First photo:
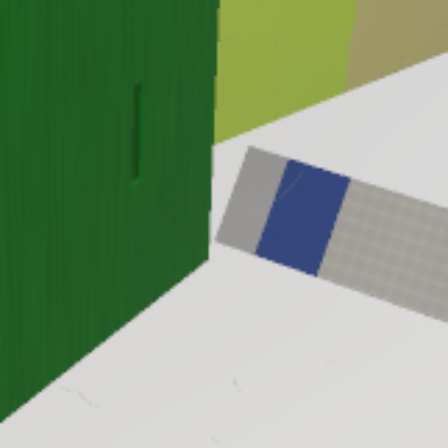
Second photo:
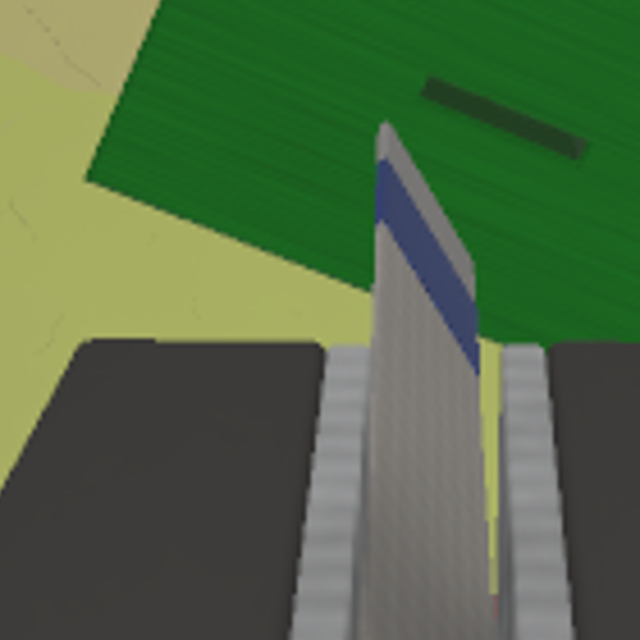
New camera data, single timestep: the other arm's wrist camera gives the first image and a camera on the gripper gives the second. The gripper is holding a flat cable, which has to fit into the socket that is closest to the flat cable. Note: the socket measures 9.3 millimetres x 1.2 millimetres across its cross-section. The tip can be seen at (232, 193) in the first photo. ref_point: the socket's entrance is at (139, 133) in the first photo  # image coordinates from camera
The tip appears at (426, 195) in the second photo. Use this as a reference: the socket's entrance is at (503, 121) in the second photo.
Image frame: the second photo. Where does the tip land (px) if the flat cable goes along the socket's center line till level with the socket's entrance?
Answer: (428, 123)

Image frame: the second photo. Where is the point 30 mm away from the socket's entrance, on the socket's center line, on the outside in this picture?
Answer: (528, 442)

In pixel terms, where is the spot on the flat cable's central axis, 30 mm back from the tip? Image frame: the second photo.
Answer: (432, 624)

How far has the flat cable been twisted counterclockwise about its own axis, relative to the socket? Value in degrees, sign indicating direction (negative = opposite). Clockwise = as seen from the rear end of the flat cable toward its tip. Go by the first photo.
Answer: -38

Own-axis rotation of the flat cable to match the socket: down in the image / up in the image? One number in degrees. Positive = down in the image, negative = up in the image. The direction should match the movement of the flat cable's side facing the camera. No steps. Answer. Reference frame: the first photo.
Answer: 38

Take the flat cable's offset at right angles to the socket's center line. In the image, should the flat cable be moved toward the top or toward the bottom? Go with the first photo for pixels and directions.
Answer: Top

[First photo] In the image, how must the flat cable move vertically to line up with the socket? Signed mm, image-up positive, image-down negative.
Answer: +2.0 mm

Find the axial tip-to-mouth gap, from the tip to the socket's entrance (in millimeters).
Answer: 8.8 mm

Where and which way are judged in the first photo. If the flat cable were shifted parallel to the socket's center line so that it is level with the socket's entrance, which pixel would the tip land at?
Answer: (149, 162)

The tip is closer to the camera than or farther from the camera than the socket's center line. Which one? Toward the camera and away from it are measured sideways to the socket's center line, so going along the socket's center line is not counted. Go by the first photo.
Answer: farther

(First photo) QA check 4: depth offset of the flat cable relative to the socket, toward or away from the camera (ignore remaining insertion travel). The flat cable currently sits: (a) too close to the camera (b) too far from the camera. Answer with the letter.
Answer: b

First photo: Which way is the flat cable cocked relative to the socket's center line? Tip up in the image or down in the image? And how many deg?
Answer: down, 2 degrees

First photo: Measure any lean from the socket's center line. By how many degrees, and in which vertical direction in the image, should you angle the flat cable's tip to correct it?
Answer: 2° up

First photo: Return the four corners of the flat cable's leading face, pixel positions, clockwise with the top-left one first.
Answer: (248, 145), (251, 146), (217, 242), (214, 241)

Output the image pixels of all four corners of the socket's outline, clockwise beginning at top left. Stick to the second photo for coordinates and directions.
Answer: (428, 78), (587, 143), (577, 163), (419, 98)

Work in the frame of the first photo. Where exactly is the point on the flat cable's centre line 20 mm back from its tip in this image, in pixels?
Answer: (443, 263)
